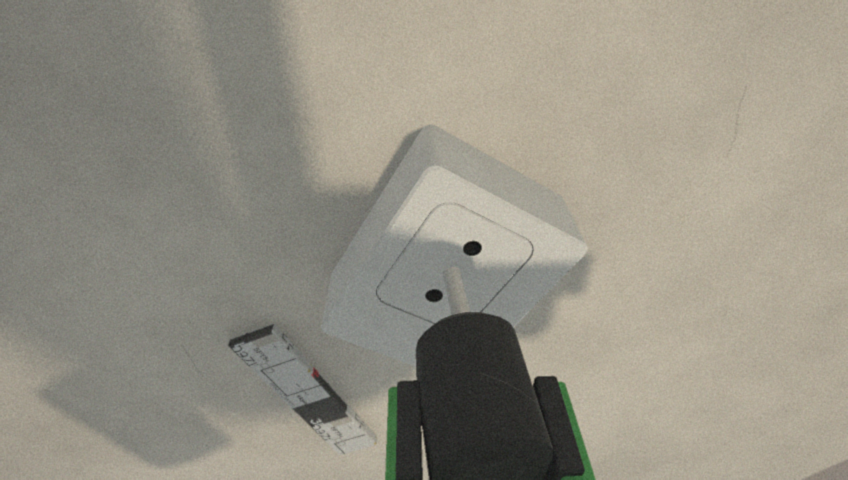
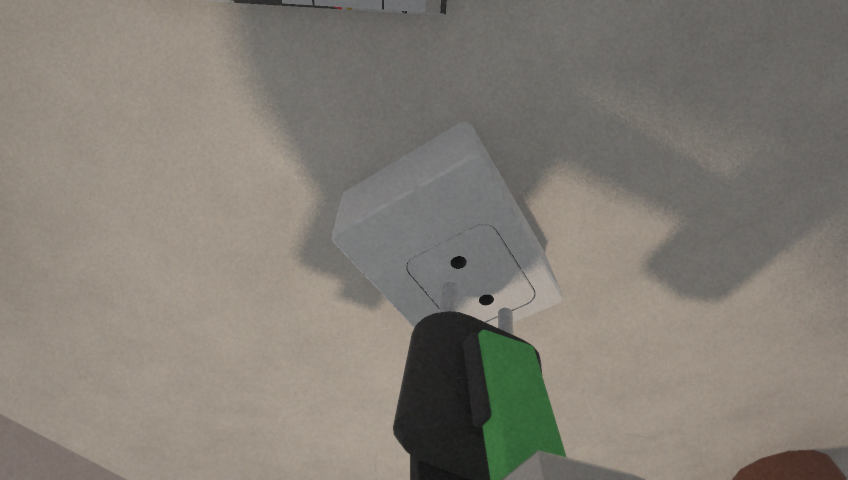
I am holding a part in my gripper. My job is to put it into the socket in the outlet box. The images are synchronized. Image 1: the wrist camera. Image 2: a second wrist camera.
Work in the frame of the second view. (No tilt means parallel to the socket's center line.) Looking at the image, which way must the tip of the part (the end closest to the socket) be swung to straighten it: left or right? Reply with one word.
left

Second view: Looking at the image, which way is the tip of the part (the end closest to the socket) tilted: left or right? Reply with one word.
right

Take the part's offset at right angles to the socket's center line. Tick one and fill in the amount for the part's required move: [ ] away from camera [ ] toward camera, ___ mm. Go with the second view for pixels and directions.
Away from camera, 1 mm

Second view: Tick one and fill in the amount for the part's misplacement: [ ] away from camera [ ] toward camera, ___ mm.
Toward camera, 1 mm

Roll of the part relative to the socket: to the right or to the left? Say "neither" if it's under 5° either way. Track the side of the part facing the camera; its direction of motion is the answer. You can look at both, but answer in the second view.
Left

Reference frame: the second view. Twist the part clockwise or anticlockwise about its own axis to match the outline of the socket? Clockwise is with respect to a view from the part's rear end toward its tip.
Clockwise
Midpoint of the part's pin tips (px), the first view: (450, 296)
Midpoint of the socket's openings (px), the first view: (452, 272)
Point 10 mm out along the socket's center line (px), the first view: (455, 298)
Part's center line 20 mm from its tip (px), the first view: (464, 365)
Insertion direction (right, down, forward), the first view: [-0.03, -0.59, 0.81]
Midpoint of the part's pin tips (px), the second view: (478, 298)
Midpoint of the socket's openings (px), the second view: (472, 281)
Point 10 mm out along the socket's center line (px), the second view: (477, 304)
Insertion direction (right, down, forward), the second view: [-0.03, -0.59, 0.81]
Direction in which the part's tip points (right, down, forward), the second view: [0.13, -0.60, 0.78]
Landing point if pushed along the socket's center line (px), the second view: (474, 278)
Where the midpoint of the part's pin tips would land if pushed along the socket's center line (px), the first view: (447, 273)

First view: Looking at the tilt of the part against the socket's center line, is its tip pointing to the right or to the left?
Left
